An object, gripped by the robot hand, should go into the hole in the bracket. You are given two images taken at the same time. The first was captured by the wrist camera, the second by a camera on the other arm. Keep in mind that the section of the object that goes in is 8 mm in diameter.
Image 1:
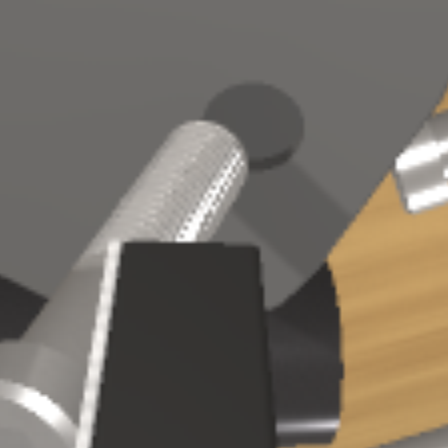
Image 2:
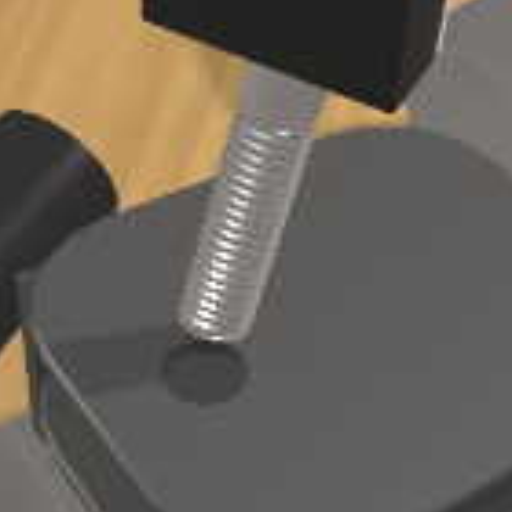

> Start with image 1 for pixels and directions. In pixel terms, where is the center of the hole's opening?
(253, 127)
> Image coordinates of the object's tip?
(206, 160)
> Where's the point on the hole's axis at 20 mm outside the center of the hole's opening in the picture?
(245, 255)
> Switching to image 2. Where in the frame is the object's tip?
(213, 320)
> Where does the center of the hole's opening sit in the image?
(205, 371)
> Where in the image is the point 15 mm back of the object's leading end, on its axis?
(249, 204)
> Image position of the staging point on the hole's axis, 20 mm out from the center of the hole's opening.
(212, 233)
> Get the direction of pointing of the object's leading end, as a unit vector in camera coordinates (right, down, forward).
[-0.33, 0.76, 0.56]
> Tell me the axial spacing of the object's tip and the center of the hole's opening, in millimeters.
4
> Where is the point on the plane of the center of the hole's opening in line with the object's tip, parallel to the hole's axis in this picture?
(212, 342)
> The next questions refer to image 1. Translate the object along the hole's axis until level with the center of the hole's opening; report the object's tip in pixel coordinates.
(208, 139)
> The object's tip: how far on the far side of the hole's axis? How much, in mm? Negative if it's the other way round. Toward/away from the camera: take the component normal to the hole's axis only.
2
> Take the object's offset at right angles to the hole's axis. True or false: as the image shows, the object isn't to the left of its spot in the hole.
False
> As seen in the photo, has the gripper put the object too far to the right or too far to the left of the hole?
It has put it too far to the left.
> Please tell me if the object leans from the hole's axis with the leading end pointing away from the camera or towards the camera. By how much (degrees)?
5° away
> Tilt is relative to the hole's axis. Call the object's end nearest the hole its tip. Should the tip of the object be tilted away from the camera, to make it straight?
No
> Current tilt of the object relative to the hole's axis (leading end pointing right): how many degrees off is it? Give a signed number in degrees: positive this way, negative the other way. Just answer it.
14
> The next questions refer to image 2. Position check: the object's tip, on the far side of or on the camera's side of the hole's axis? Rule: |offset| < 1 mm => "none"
far side
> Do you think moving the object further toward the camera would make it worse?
No
